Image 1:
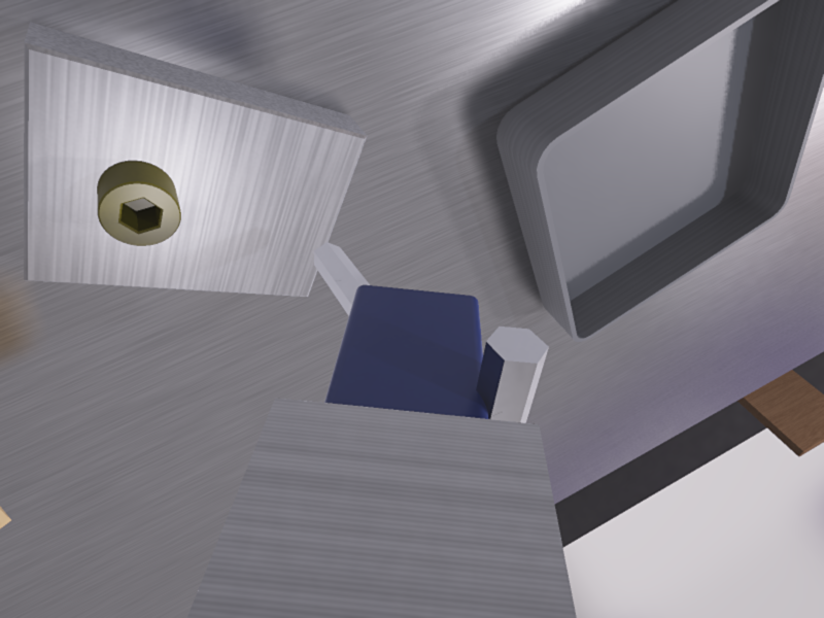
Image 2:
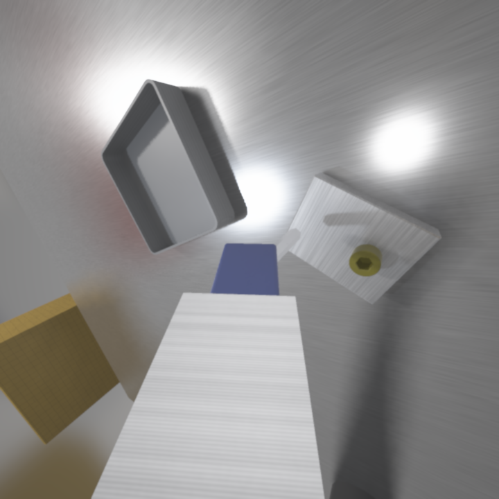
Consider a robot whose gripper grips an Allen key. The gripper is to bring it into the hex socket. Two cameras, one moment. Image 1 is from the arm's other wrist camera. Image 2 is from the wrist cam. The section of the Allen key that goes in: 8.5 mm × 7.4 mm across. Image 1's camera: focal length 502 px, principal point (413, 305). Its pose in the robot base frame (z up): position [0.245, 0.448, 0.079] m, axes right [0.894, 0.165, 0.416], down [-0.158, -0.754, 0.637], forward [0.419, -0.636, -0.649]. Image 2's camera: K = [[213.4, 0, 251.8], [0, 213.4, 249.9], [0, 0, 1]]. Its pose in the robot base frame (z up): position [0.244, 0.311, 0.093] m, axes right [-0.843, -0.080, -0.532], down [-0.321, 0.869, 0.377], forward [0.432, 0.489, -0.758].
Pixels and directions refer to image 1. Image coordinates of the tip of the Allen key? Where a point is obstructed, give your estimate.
(326, 255)
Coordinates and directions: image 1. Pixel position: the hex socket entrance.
(141, 216)
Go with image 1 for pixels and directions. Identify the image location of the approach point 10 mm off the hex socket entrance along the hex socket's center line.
(143, 239)
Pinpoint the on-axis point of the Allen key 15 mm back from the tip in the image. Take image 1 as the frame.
(346, 282)
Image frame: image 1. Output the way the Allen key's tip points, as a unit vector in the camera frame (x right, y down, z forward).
[-0.46, -0.53, 0.71]
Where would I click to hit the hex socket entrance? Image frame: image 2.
(364, 264)
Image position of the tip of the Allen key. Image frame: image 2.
(295, 233)
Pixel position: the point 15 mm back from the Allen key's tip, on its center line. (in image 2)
(284, 244)
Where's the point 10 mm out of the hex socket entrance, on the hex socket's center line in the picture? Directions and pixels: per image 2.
(361, 271)
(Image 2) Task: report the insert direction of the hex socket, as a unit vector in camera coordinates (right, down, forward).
[0.53, -0.38, 0.76]
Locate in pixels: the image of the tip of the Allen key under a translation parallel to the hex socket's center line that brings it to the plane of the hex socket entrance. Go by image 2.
(301, 228)
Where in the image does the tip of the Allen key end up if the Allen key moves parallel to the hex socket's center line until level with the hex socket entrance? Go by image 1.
(315, 235)
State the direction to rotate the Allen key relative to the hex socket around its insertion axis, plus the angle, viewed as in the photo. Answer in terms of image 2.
clockwise, 17°
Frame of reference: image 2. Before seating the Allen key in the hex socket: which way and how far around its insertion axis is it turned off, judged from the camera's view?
counterclockwise 17°
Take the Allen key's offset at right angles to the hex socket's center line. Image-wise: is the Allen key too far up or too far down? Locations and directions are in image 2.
Too far up
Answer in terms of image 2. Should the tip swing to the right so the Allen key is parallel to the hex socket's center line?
no
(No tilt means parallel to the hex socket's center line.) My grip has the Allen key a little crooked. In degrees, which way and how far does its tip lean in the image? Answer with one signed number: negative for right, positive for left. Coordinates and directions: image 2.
-3°
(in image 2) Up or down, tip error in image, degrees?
Up 7°
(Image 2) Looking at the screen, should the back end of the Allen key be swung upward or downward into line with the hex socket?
upward
